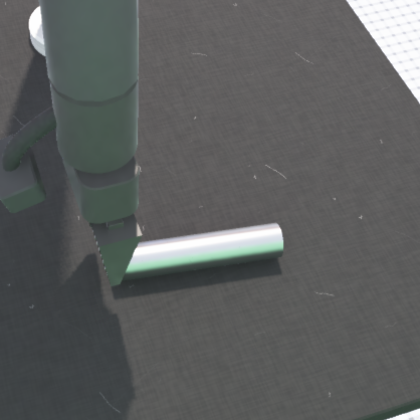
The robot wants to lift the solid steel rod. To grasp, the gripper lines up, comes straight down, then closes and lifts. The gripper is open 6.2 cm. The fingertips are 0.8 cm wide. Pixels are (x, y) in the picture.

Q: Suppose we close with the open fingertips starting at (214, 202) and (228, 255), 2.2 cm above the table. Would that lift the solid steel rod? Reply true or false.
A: false
